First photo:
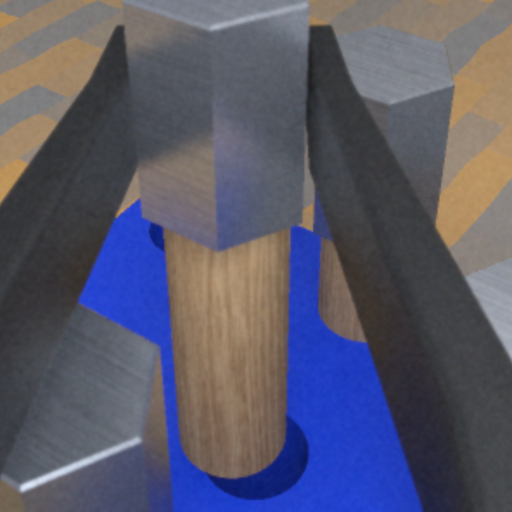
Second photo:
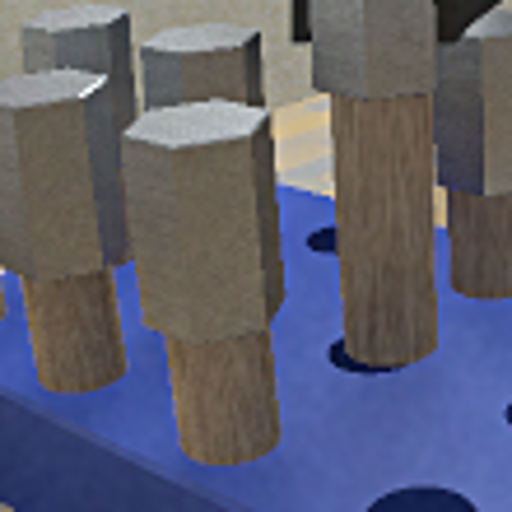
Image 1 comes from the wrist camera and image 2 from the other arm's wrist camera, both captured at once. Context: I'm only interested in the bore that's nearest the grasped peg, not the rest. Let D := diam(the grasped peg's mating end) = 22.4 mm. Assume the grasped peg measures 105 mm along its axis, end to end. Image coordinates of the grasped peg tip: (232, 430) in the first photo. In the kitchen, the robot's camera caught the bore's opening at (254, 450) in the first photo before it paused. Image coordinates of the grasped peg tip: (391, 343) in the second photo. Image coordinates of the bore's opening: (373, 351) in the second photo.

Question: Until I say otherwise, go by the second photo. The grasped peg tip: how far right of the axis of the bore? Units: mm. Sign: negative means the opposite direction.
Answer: 4.2
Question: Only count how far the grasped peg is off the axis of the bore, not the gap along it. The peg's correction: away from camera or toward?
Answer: Away from the camera.
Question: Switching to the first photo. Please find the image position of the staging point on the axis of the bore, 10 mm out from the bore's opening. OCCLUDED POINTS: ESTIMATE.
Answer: (254, 420)
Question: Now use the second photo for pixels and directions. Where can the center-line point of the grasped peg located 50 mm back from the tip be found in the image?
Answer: (382, 143)
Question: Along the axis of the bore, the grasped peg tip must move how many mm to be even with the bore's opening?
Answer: 3.4 mm
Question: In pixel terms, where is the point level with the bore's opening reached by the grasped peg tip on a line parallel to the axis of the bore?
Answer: (391, 356)
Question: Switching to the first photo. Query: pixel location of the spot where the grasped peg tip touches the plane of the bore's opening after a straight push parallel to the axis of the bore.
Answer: (233, 440)
